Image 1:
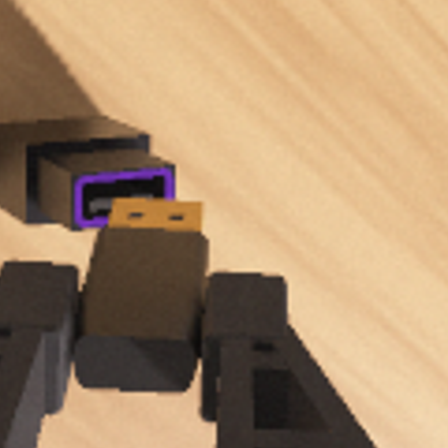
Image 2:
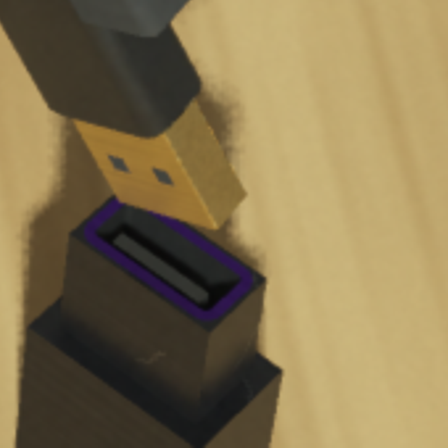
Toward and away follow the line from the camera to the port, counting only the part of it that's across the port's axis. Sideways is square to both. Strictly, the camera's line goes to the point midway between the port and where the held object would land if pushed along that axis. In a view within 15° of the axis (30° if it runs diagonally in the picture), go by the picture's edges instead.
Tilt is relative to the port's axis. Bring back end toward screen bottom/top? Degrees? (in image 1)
Toward screen top, 23.1°
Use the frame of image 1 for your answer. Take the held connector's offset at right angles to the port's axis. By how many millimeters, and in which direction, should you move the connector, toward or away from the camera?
1.2 mm toward the camera
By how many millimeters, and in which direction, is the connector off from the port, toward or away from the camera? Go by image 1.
1.2 mm away from the camera
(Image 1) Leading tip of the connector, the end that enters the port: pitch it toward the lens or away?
Toward the lens
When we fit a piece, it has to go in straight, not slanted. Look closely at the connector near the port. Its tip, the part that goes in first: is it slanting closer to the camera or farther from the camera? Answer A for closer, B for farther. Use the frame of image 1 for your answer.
B
